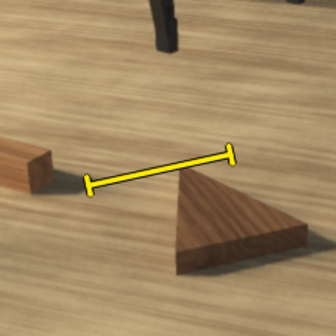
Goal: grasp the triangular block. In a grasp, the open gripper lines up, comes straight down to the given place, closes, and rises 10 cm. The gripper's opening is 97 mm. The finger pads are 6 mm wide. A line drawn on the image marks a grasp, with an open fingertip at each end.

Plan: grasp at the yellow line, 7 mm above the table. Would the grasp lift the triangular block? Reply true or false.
false
